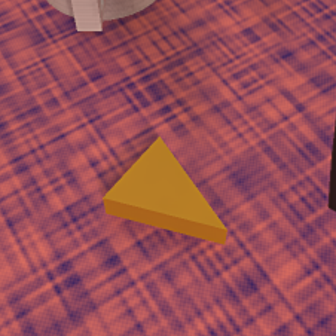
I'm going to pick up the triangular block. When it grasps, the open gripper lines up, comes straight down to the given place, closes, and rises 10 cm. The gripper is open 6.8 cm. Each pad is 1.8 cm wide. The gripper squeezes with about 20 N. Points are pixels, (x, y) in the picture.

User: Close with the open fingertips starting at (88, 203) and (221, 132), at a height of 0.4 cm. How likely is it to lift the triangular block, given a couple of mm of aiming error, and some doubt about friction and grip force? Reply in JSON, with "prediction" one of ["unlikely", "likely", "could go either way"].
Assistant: {"prediction": "could go either way"}
